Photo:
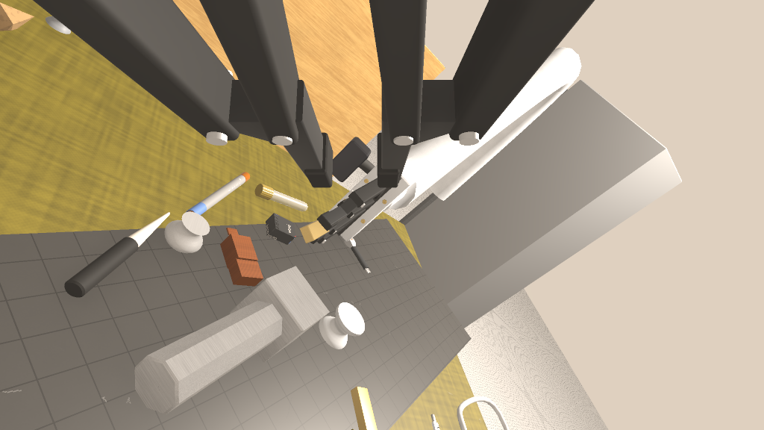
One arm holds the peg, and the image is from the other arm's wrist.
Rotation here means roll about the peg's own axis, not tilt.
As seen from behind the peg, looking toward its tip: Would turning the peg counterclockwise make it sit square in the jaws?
no
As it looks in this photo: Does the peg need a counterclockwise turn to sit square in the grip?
yes
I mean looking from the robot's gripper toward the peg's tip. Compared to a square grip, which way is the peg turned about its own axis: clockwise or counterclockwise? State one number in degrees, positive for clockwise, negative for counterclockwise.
-20
